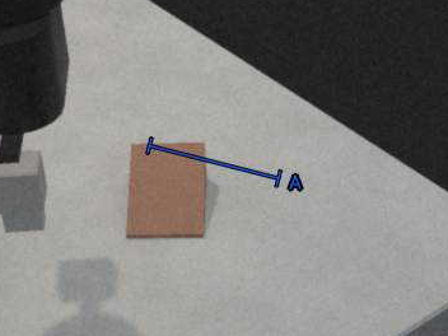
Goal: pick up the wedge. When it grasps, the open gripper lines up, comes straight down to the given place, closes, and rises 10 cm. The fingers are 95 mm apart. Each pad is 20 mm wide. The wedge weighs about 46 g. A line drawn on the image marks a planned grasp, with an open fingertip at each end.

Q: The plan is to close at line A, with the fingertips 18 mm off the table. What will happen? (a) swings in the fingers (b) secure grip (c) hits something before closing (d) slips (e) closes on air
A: d
